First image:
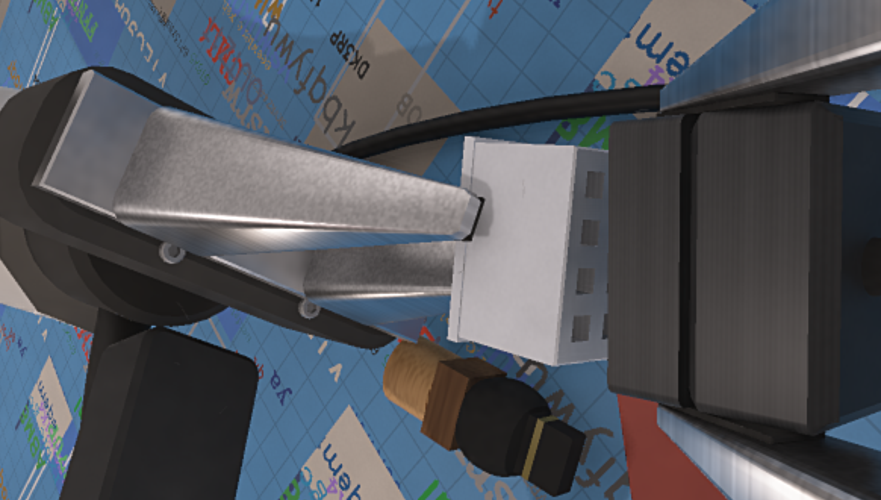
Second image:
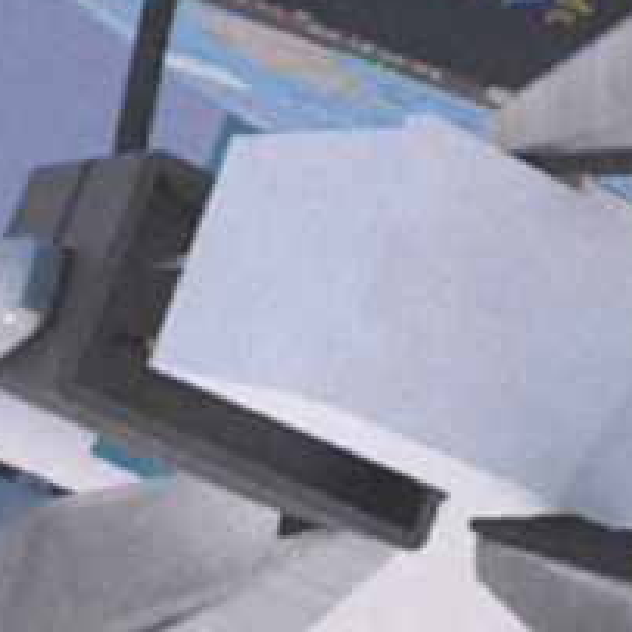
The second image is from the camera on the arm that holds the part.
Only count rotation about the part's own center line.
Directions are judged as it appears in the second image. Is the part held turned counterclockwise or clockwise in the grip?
clockwise
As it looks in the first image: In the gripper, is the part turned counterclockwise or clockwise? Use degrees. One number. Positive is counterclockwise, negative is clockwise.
21
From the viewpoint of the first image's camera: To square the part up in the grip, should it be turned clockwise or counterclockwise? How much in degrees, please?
21° clockwise
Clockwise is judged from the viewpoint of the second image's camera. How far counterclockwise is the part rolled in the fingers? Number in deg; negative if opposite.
-21
